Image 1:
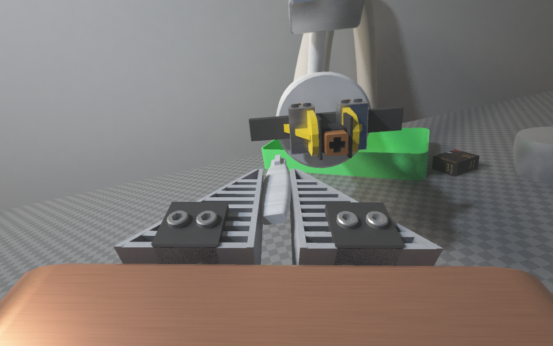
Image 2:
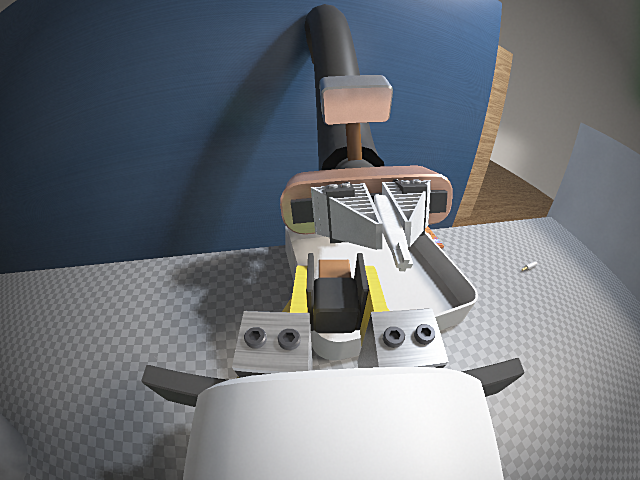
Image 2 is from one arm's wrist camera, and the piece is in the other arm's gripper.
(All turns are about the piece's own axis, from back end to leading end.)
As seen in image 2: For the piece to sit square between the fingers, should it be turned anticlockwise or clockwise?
anticlockwise

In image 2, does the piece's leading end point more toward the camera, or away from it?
toward
